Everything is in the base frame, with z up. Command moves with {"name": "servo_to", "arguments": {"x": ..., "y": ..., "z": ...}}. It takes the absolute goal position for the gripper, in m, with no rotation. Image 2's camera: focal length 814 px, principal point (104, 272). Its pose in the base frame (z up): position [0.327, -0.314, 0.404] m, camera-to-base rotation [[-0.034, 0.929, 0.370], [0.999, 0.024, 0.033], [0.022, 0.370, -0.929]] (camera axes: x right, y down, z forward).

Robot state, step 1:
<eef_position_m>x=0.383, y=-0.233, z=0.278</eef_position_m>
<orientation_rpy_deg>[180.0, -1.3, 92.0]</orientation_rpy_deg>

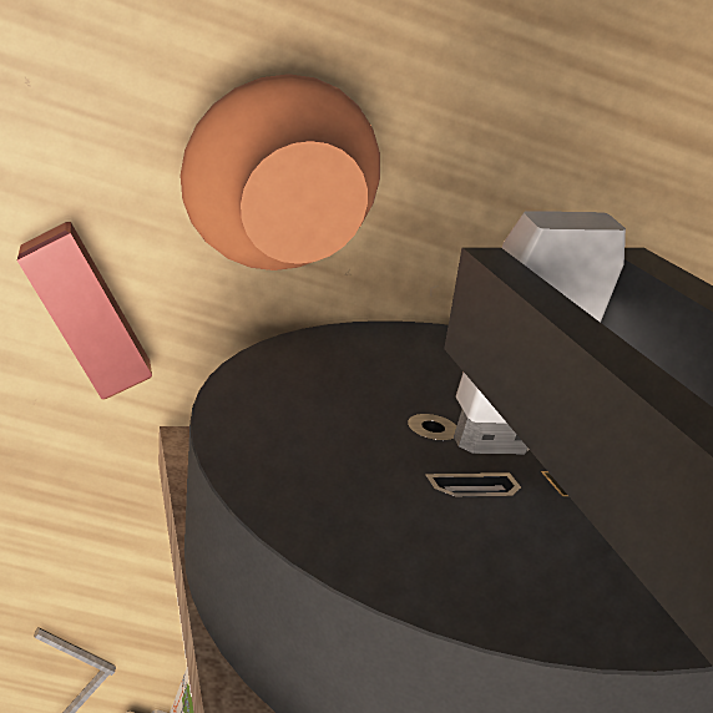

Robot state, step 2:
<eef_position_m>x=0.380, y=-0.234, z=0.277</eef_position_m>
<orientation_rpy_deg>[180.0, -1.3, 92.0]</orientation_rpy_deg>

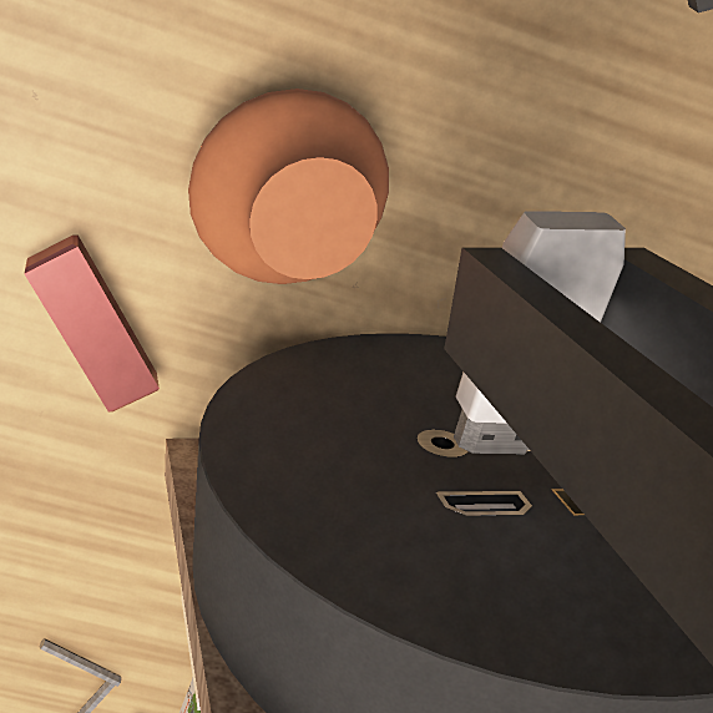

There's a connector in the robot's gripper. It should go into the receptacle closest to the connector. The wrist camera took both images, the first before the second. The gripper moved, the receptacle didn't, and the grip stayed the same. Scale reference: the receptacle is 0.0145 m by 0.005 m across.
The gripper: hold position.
{"name": "servo_to", "arguments": {"x": 0.380, "y": -0.234, "z": 0.277}}
